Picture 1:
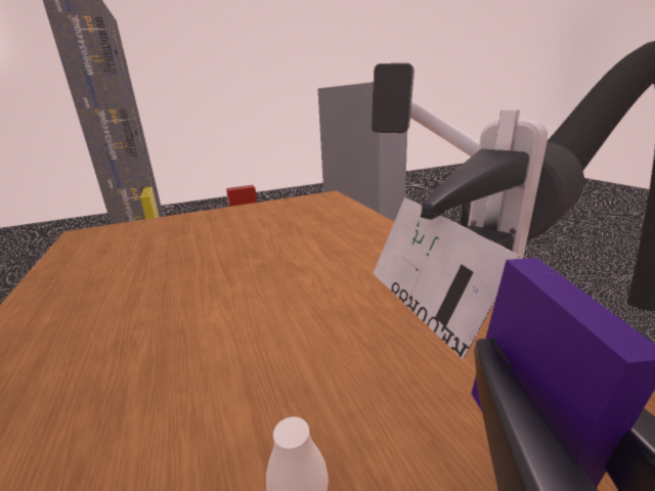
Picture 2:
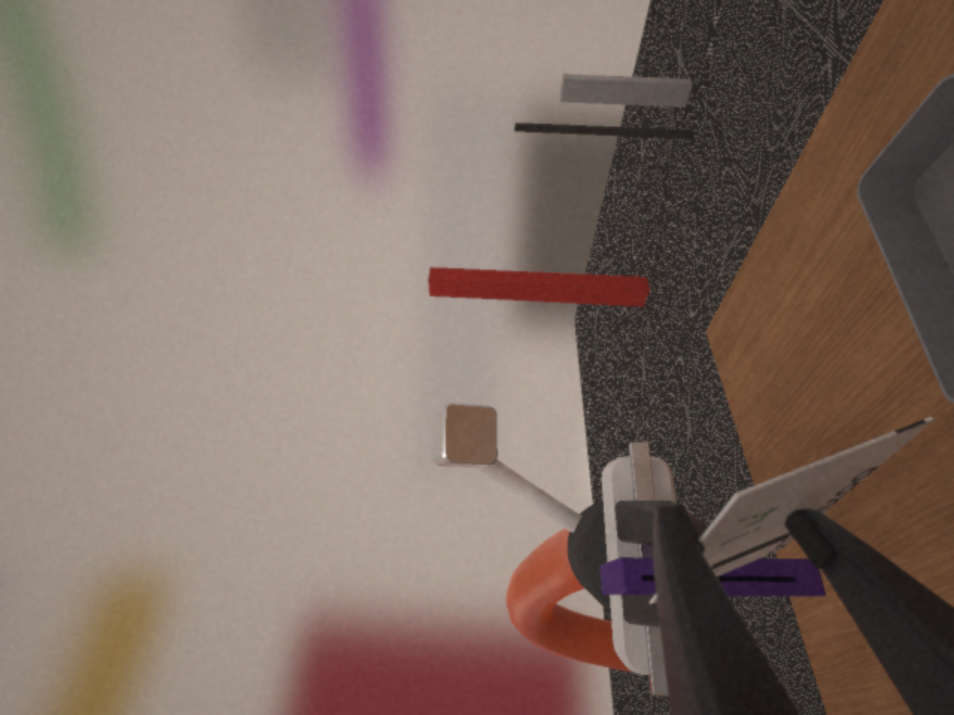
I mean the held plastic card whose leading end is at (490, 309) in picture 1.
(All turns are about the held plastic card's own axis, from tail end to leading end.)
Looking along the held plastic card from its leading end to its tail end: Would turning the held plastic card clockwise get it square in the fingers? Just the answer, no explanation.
No
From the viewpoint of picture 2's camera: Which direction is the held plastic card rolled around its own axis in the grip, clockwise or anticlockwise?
Anticlockwise
